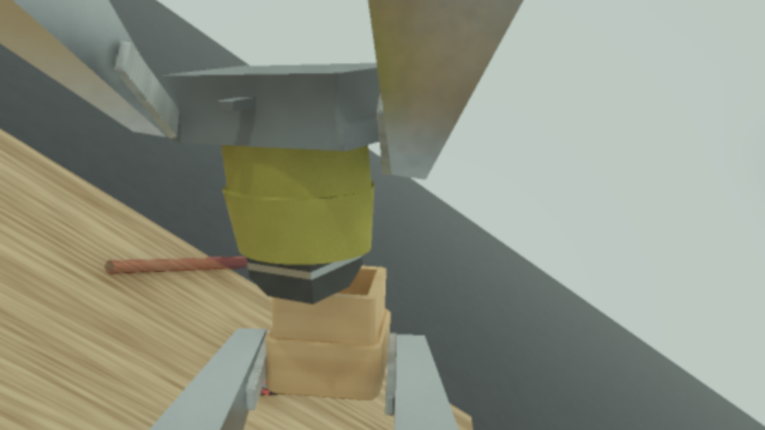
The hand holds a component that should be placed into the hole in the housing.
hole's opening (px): [331, 278]
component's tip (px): [309, 291]
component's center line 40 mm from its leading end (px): [287, 92]
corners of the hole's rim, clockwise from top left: [298, 263], [377, 269], [367, 295], [281, 289]
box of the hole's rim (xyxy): [281, 263, 377, 295]
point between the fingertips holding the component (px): [282, 145]
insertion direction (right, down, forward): [-0.05, 0.92, 0.39]
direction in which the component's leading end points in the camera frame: [0.06, 0.92, 0.39]
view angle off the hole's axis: 72°
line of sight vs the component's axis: 72°
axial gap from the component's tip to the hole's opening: 1.9 mm
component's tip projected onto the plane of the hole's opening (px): [308, 300]
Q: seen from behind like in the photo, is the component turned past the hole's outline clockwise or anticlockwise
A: clockwise
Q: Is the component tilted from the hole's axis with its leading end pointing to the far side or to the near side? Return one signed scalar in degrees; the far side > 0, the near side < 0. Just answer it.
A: -1
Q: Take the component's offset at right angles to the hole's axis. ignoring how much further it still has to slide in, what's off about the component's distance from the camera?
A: it's too close
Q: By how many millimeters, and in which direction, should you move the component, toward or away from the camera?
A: 14.3 mm away from the camera
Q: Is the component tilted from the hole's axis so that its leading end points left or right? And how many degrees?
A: right, 6°
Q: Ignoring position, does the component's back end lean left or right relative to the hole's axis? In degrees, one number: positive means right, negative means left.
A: -6
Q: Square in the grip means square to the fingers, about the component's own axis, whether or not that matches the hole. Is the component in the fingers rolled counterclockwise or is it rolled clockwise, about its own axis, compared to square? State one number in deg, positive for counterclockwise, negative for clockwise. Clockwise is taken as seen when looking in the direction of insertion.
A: -28
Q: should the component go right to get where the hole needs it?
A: yes
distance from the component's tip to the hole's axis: 15.1 mm
